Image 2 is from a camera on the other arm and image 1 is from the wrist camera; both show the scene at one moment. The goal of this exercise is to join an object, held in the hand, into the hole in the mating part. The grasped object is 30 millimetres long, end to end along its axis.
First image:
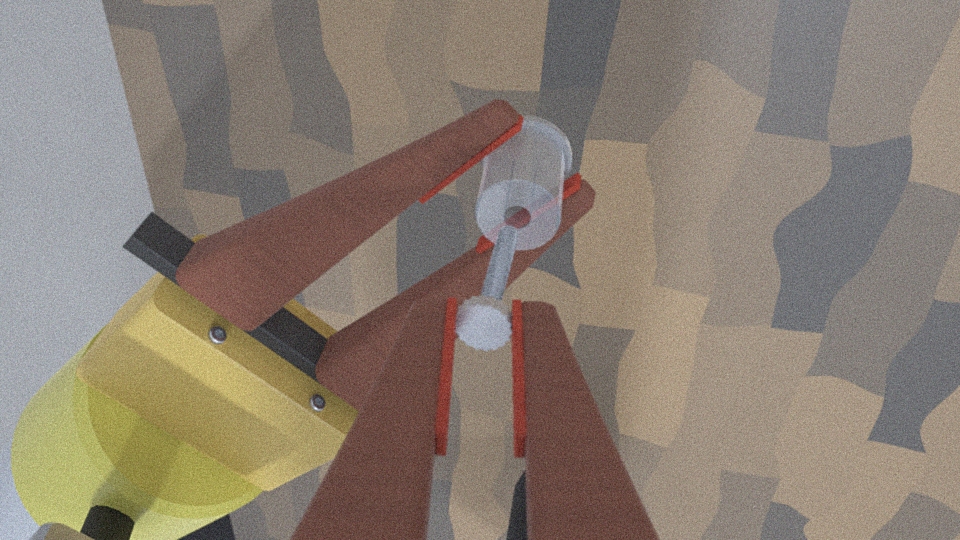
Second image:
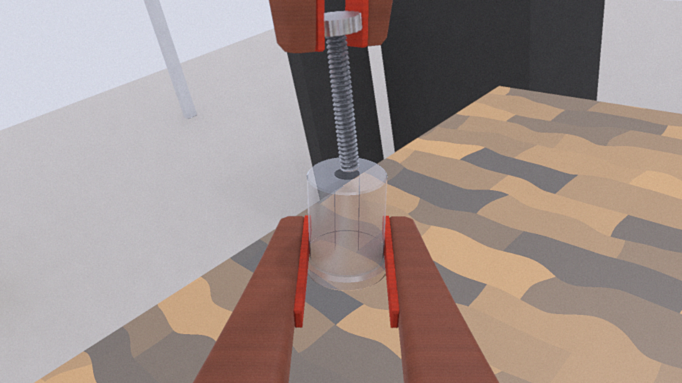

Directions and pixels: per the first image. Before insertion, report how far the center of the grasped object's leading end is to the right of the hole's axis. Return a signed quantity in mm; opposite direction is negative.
-1
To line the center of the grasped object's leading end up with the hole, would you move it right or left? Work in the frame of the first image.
Right
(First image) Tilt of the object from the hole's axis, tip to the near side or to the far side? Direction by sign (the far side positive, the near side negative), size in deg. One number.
5
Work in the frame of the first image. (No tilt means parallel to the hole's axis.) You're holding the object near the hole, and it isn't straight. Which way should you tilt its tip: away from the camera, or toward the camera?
toward
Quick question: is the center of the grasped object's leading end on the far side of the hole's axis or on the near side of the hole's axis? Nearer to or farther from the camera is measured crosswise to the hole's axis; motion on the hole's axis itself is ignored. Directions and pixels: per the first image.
Far side
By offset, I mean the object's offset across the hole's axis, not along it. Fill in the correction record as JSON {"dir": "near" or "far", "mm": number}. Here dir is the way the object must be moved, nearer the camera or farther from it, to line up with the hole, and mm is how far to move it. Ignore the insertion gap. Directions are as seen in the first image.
{"dir": "near", "mm": 2}
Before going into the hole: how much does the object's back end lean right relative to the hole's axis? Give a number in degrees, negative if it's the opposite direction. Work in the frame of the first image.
-3
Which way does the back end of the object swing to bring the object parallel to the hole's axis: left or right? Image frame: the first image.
Right
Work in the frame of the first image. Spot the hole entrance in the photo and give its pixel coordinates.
[517, 217]
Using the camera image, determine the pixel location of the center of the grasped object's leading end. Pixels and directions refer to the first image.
[508, 233]
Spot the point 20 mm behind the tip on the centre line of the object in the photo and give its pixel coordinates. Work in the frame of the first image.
[492, 292]
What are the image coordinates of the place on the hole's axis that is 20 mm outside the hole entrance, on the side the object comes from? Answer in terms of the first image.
[507, 282]
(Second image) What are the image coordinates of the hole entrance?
[347, 173]
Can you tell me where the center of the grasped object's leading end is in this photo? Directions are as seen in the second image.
[349, 168]
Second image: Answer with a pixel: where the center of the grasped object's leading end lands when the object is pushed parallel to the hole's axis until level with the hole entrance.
[349, 179]
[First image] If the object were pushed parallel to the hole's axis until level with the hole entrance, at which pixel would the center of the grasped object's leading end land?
[510, 225]
